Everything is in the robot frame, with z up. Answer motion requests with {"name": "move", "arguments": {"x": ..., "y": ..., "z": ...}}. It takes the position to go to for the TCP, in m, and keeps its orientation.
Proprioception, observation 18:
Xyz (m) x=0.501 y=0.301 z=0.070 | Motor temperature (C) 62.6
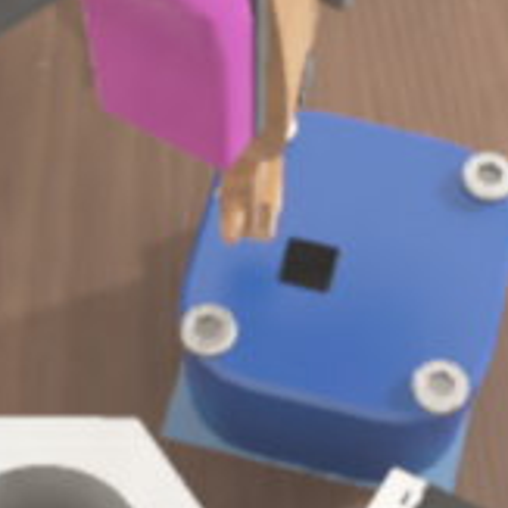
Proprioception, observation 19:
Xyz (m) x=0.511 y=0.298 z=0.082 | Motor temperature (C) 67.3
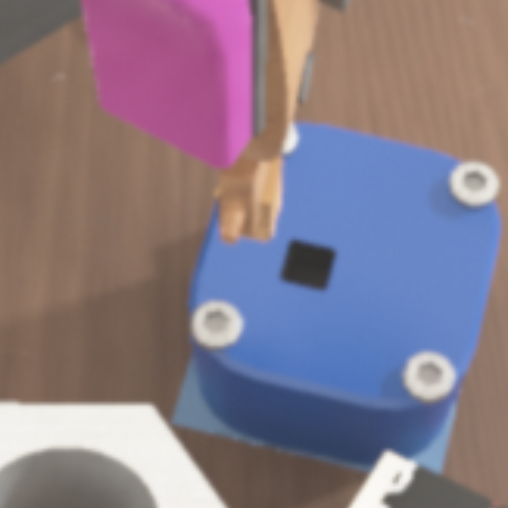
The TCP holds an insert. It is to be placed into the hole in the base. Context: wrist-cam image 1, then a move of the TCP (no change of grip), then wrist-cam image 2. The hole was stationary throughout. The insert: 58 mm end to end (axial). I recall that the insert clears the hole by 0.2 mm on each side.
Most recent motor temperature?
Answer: 67.3 C
